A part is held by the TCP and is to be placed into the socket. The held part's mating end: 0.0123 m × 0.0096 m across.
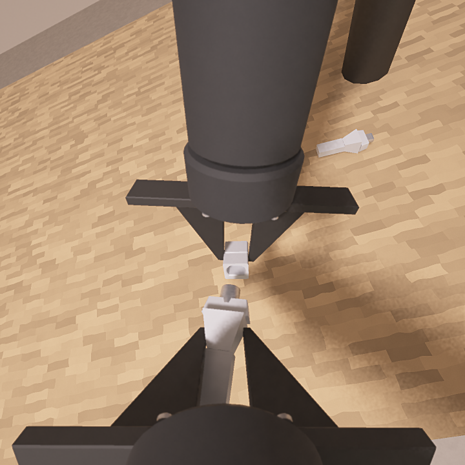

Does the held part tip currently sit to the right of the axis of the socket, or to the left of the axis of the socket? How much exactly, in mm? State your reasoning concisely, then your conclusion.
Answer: Tip at (231, 288), socket at (236, 271)
Gap along the axis ≈ 20.6 mm
Pushed straight in, it lands at (232, 263)
Its miss has a component of 4.1 px to the left
Scale that way ≈ 1.39 px/mm
Offset = 4.1 / 1.39 = 2.9 mm
Final answer: left, 2.9 mm

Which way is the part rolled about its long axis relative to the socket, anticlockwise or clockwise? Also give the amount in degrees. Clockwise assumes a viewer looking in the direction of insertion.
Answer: anticlockwise, 3°

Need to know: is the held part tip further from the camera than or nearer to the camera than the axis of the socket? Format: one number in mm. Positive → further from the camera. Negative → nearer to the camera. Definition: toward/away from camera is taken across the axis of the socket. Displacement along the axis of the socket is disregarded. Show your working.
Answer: Tip at (231, 288), socket at (236, 271)
Gap along the axis ≈ 20.6 mm
Pushed straight in, it lands at (232, 263)
Its miss has a component of 7.9 px nearer to the camera
Scale that way ≈ 0.88 px/mm
Offset = 7.9 / 0.88 = 9.0 mm
Final answer: -9.0

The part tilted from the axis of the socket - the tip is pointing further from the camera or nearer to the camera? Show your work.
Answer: If it were straight, the part would be seen about 57° from end-on
It's seen about 64° from end-on
Its tail end leans 64 - 57 = 7° further from the camera, so its tip points nearer to the camera
Final answer: nearer

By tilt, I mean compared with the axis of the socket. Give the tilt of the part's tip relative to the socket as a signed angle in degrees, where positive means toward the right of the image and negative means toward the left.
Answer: +6°

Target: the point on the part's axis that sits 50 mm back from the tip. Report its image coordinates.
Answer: (215, 380)

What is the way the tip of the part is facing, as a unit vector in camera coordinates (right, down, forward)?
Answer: [0.17, -0.76, 0.63]
